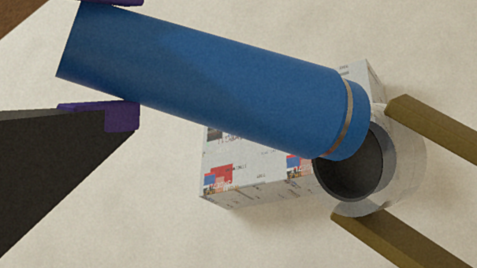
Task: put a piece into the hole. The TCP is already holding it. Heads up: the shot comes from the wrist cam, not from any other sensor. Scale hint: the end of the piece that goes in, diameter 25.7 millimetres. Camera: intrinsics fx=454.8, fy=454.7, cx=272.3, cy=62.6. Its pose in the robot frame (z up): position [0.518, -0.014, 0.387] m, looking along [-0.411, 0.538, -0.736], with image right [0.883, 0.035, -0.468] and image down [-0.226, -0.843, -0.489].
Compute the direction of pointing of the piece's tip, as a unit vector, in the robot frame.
[0.53, -0.01, -0.85]
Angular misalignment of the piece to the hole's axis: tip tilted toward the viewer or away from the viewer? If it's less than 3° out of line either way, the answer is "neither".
Toward
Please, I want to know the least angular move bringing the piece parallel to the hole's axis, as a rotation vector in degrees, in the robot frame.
[18, 15, 12]
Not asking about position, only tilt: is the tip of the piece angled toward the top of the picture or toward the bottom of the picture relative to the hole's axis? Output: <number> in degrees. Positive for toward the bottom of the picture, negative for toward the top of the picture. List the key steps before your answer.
Tip at (345, 121)
50 mm back along its center line: (199, 76)
If it were straight, that would be at (231, 126)
The difference has a component of 58.7 px toward the top of the picture
At about 3.9 px/mm, that's 58.7 / 3.9 = 15.1 mm
Its tail end leans asin(15.1 / 50) = 18° that way, so its tip points toward the bottom of the picture
So: 18
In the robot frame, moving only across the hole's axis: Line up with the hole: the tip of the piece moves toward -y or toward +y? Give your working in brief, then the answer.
Move toward the bottom of the picture ≈ 11.9 mm, along [-0.06, -0.92, -0.39]
Move away from the viewer ≈ 7.0 mm, along [-0.96, 0.15, -0.22]
y: 11.9 × -0.92 + 7.0 × 0.15 = -9.9 mm
So: -y
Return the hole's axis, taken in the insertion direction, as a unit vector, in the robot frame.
[0.26, 0.36, -0.90]
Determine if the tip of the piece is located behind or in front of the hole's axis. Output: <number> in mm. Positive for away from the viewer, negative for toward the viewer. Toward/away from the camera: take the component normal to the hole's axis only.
-7.0
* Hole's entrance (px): (344, 158)
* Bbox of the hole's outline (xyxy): [313, 119, 380, 199]
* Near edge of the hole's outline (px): (379, 156)
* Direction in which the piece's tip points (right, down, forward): [0.87, 0.30, 0.40]
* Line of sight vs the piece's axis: 56°
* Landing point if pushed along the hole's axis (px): (358, 121)
